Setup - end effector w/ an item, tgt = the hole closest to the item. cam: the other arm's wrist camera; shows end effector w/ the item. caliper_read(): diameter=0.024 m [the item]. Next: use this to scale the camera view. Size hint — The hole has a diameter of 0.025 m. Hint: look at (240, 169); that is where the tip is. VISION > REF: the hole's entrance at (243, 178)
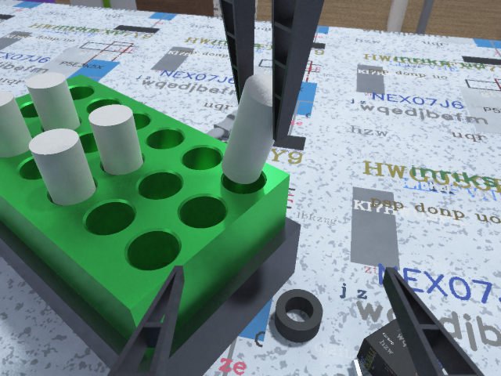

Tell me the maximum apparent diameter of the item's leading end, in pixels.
36
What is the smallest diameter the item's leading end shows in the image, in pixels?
26
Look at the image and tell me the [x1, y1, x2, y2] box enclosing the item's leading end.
[223, 155, 258, 183]
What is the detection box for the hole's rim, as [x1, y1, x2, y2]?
[222, 166, 264, 192]
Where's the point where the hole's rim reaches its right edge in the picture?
(264, 178)
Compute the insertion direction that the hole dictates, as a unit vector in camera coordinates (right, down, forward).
[-0.01, 0.75, 0.66]
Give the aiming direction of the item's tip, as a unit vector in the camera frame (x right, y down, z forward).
[-0.25, 0.59, 0.77]
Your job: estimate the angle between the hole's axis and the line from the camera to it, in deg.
51
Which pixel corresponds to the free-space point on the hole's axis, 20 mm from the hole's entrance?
(243, 150)
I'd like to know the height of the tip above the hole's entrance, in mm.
3
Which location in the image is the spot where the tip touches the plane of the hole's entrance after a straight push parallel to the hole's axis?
(240, 173)
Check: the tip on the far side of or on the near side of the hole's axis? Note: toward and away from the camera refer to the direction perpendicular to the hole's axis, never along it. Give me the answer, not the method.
Far side
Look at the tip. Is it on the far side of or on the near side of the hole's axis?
Far side
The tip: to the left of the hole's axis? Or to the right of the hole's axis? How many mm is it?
2 mm left
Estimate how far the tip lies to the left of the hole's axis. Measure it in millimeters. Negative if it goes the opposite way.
2
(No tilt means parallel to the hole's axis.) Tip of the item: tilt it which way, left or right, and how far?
14° to the right
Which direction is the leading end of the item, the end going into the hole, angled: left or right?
left
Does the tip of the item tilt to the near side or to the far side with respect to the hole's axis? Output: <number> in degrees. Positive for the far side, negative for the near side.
11
